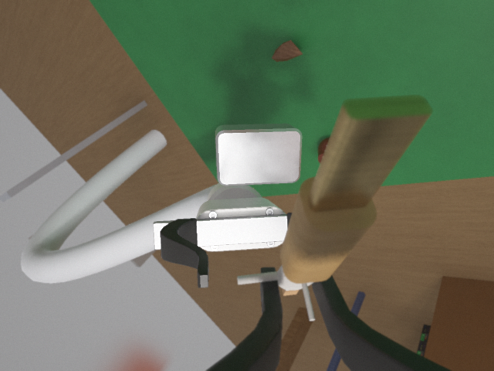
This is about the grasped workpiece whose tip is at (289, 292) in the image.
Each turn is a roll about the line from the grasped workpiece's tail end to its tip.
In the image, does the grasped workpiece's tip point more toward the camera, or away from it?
away
